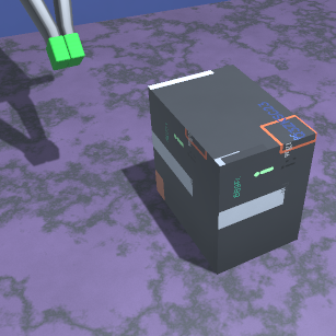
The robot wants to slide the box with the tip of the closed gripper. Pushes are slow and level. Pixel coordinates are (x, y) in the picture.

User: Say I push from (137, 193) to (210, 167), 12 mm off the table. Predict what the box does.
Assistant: It slides, and turns clockwise by about 40° (seen from above).
